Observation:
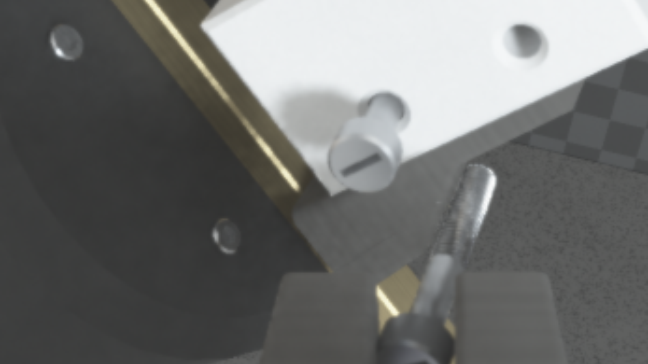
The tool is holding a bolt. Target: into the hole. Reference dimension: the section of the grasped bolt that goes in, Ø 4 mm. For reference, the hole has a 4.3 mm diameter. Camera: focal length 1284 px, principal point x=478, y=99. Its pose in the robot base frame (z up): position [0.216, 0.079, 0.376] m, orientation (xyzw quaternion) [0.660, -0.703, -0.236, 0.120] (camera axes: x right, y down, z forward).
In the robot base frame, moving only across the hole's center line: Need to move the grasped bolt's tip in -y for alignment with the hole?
yes
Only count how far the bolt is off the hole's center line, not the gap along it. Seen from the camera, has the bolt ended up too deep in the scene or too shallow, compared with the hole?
Too deep
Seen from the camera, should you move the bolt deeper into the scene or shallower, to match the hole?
Shallower
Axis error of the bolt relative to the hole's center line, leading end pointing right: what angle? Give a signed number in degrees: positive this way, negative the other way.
3
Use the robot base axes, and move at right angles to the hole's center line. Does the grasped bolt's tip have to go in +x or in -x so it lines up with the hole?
+x
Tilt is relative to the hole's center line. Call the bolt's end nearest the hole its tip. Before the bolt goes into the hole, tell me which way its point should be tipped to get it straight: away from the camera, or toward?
Away
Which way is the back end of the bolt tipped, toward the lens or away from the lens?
Away from the lens
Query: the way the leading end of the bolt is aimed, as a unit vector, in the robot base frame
[0.16, -0.13, -0.98]
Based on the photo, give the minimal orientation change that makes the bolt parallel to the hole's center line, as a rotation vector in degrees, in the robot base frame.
[6, 8, 0]
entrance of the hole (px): x=520, y=45
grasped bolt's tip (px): x=479, y=176
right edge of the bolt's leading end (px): x=496, y=182
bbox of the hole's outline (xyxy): [500, 28, 540, 63]
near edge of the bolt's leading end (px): x=483, y=164
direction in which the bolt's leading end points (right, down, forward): [0.25, -0.62, 0.74]
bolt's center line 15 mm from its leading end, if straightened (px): x=455, y=257
